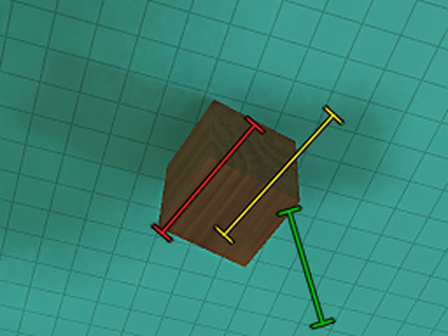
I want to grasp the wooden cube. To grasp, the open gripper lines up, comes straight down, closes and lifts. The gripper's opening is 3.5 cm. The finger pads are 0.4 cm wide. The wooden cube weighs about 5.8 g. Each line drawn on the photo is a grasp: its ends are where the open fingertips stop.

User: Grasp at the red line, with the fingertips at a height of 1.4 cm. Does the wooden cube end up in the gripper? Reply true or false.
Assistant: true
